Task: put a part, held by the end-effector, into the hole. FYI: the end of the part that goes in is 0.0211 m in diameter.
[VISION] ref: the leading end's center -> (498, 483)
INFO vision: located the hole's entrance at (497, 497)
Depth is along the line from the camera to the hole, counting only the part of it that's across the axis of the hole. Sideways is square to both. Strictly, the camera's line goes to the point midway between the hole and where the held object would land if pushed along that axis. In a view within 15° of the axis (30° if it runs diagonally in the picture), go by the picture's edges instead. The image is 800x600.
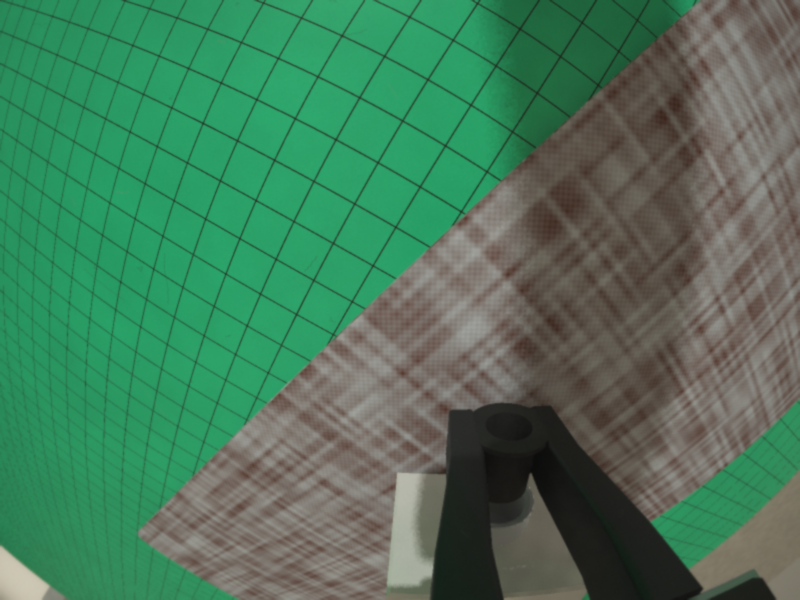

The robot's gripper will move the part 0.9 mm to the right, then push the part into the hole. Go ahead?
Not yet. Tilt the part's rear end 2° to the right and 3° nearer to the camera, pivoting on its leading end. Then make that move, and guide it straight in.
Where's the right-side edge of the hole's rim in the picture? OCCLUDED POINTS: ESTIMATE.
(525, 503)
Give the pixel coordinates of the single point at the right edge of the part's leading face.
(526, 488)
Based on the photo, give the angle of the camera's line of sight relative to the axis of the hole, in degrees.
41°
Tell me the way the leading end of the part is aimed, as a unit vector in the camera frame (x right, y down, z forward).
[0.00, 0.95, 0.32]
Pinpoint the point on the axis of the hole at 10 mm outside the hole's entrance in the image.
(501, 480)
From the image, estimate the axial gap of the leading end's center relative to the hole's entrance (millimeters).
8.8 mm
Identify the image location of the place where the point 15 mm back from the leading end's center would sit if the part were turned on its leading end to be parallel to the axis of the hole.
(505, 455)
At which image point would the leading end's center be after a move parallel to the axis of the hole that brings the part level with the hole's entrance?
(494, 497)
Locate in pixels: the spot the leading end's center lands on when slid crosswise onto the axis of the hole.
(501, 482)
